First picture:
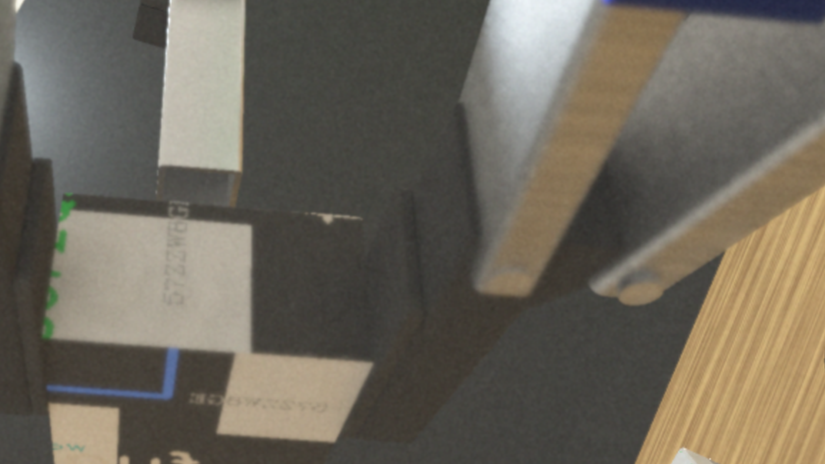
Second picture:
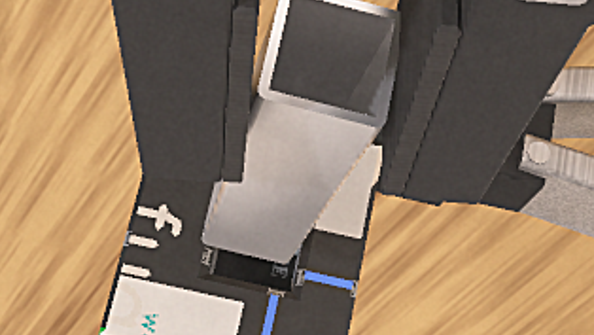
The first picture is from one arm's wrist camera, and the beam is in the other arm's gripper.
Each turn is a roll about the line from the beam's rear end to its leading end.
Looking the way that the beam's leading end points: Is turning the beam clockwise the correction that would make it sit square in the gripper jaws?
No
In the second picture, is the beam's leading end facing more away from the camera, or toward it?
Away
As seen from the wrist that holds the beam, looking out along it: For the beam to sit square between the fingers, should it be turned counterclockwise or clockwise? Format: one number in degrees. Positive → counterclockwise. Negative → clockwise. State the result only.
+8
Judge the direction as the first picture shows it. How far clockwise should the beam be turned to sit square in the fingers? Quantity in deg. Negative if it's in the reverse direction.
+8
